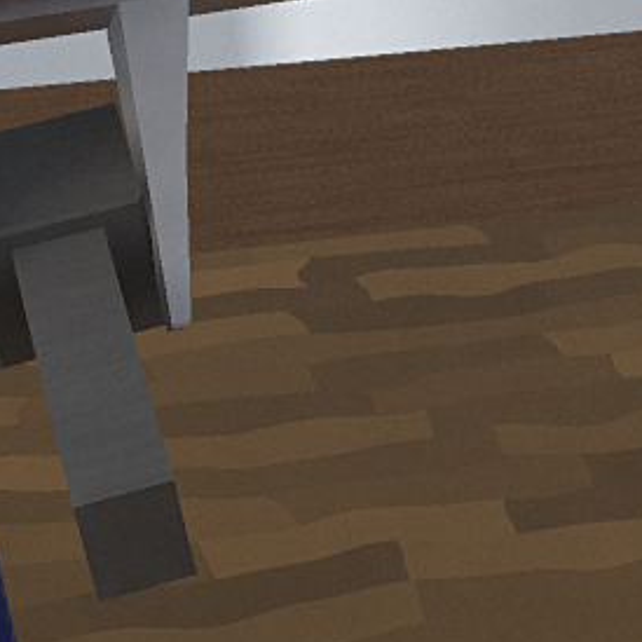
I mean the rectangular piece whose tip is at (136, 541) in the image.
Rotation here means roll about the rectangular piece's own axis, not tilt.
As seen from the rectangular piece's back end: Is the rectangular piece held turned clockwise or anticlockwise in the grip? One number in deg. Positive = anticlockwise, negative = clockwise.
-6
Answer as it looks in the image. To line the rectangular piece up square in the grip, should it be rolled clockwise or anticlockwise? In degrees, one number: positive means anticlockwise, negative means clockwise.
-6
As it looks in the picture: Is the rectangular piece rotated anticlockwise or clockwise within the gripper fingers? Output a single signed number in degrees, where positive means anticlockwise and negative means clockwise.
6
